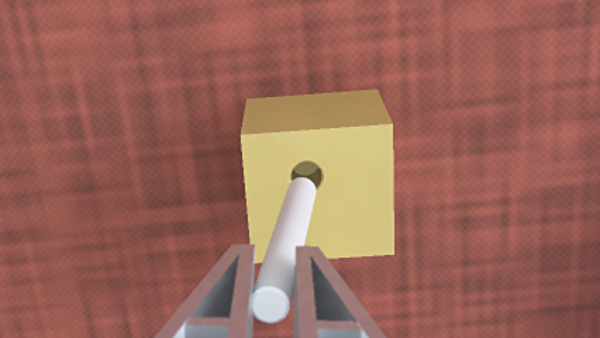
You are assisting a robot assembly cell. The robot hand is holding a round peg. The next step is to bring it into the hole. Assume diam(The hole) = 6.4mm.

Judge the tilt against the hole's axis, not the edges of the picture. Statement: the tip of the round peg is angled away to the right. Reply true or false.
true
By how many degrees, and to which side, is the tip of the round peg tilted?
6° to the right
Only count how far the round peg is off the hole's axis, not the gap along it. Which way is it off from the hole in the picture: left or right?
Left
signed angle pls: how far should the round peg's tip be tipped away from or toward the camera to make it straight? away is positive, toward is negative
-2°
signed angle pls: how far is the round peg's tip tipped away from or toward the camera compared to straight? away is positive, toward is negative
+2°
